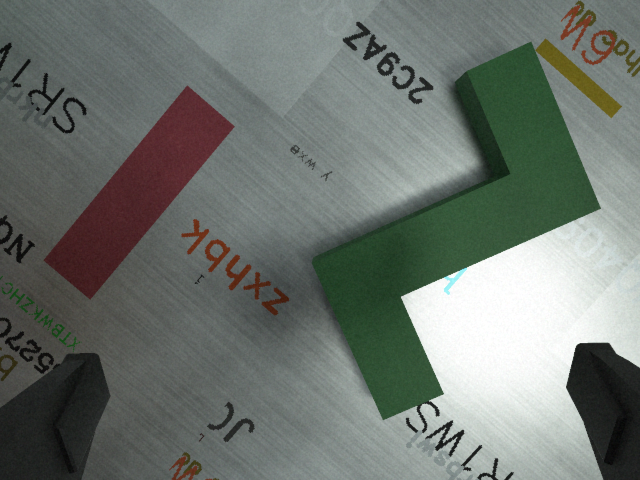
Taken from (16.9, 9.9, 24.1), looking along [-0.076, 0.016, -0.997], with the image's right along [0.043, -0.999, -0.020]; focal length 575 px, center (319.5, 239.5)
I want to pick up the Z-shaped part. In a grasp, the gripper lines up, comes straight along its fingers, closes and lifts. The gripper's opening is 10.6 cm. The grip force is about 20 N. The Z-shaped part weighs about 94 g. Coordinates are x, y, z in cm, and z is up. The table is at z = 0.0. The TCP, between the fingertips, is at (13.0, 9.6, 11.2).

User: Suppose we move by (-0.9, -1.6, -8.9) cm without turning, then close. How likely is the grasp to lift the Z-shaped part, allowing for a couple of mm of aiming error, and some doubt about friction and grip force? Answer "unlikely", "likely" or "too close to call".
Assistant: too close to call

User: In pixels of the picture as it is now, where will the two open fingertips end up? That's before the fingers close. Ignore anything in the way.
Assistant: (237, 328) and (514, 322)

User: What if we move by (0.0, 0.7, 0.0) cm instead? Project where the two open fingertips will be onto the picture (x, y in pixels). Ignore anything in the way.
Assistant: (74, 373) and (538, 364)

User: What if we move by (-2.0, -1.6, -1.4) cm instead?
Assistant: (188, 435) and (604, 428)

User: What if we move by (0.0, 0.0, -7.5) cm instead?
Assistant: (187, 310) and (482, 304)

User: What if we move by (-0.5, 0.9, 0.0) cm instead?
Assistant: (65, 396) and (527, 387)
